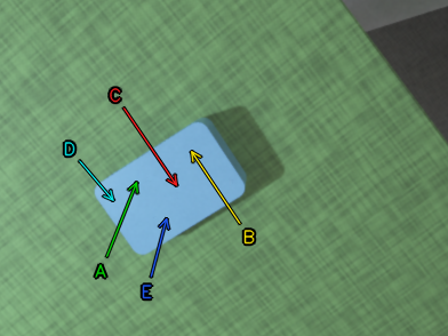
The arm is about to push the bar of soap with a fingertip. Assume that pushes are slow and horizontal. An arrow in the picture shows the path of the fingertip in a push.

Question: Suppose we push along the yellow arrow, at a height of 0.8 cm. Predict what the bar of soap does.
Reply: It slides, and turns counterclockwise by about 45° (seen from above).
